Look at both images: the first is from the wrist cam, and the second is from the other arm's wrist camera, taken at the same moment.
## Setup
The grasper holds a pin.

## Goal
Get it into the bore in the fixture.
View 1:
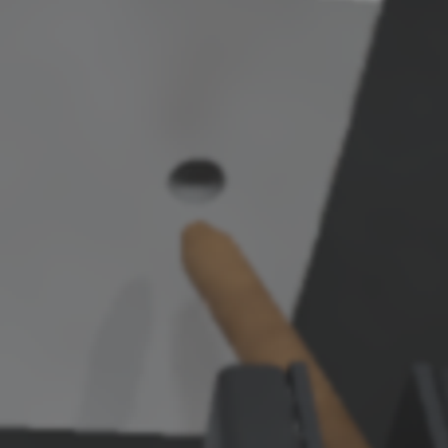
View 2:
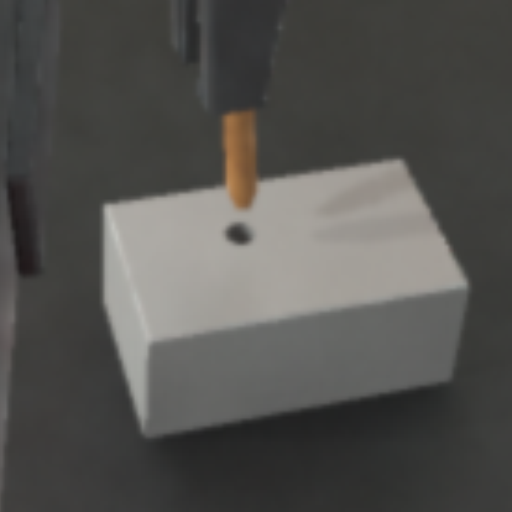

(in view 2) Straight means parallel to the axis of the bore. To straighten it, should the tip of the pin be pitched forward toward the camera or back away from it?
The tip should be pitched back away from the camera.
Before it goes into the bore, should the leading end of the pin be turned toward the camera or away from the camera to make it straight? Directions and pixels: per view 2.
away
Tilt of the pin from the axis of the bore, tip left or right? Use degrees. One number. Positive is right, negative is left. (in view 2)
6
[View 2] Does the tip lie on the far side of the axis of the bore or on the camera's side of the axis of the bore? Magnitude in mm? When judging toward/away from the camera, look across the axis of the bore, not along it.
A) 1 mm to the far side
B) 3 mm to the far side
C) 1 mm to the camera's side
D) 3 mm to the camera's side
C
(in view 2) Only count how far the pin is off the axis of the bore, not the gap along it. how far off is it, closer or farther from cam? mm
closer, 1 mm
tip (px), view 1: [194, 232]
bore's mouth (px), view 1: [196, 181]
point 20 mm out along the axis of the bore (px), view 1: [218, 311]
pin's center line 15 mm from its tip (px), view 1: [258, 332]
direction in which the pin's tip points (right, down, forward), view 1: [-0.32, -0.73, 0.60]
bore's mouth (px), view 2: [240, 233]
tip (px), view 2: [243, 206]
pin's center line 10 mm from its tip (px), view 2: [241, 161]
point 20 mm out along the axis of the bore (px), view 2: [245, 161]
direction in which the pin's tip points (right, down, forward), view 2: [0.05, 0.93, 0.36]
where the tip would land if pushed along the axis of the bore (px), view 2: [240, 237]
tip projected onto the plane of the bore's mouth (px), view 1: [186, 179]
